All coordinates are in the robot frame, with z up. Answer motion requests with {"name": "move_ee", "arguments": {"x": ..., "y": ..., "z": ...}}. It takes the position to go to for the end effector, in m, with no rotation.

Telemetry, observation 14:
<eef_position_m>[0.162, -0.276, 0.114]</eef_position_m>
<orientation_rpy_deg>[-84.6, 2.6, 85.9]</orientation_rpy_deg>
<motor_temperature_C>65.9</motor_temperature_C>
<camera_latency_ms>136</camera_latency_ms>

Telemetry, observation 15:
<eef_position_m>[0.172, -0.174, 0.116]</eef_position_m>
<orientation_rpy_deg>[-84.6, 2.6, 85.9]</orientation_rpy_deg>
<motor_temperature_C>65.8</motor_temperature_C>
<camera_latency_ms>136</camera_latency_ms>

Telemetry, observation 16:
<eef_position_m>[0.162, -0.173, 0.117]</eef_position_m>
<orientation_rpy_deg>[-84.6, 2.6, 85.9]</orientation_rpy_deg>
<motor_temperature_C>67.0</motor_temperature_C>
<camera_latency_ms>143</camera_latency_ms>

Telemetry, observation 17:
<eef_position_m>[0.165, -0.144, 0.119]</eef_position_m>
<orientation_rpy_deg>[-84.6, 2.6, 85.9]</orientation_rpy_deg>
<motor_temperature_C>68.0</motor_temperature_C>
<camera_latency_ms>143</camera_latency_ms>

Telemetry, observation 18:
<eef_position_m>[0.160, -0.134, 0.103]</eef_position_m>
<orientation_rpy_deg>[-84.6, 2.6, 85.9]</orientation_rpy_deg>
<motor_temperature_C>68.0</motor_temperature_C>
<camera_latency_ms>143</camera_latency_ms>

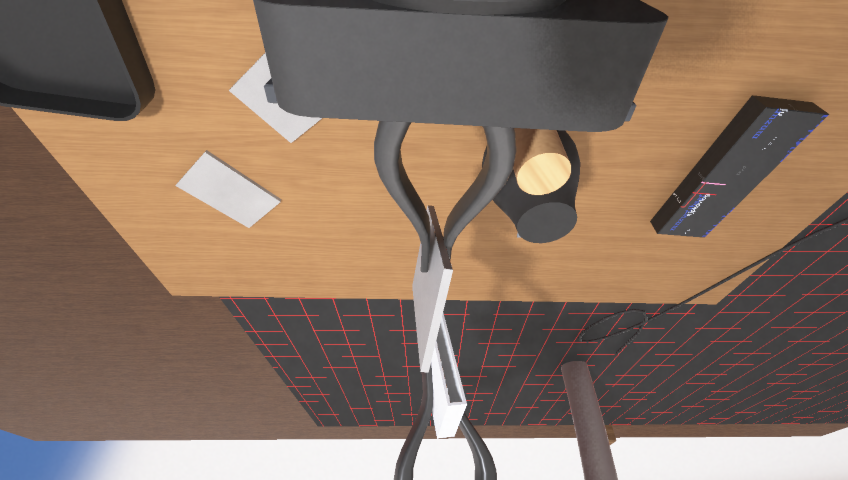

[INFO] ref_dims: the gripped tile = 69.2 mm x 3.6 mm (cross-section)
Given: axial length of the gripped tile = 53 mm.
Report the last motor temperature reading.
68.0 C
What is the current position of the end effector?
[0.160, -0.134, 0.103]
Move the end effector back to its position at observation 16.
{"name": "move_ee", "arguments": {"x": 0.162, "y": -0.173, "z": 0.117}}
